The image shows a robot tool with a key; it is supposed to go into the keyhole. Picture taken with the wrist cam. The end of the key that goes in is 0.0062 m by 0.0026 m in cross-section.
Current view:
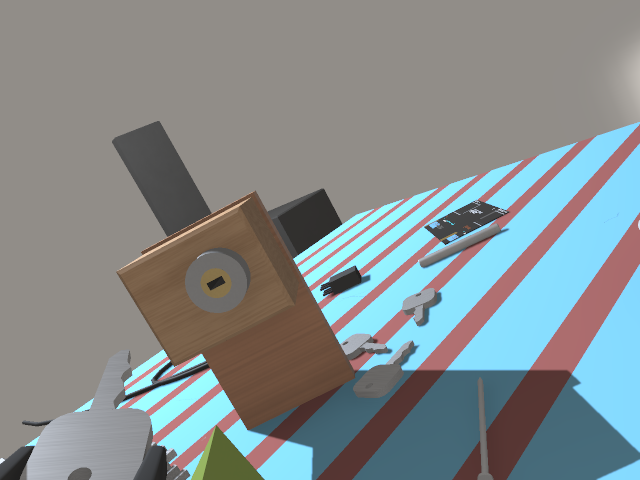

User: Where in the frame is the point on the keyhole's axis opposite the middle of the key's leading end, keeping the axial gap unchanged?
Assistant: (151, 368)

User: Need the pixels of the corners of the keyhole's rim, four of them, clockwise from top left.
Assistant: (206, 283), (221, 275), (225, 282), (210, 290)

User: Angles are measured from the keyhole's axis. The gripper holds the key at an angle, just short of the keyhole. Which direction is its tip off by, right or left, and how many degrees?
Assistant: Left, 6.8 degrees

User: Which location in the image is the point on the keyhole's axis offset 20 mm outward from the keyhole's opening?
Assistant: (205, 297)

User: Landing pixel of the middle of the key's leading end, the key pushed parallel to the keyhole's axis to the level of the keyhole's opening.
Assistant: (200, 273)

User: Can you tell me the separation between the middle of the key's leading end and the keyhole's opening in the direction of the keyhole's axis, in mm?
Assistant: 81.1 mm

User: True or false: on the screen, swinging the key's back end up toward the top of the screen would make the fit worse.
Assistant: False

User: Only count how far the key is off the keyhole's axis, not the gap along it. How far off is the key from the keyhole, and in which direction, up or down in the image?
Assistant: 3.8 mm up

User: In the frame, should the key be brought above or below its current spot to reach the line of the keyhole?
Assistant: Below

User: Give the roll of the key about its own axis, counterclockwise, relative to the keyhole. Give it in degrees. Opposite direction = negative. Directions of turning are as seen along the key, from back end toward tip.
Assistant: -27.8

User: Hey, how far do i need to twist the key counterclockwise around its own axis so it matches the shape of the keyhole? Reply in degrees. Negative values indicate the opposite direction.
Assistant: 27.8

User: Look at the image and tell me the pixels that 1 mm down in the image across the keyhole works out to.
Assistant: 2.4

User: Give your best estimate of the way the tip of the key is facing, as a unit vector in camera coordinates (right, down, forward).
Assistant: [-0.12, -0.42, 0.90]

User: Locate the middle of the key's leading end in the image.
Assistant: (126, 354)

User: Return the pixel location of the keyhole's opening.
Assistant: (216, 283)

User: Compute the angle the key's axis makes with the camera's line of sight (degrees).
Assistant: 38.6 degrees

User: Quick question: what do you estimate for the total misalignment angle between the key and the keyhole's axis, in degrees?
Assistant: 16.4 degrees
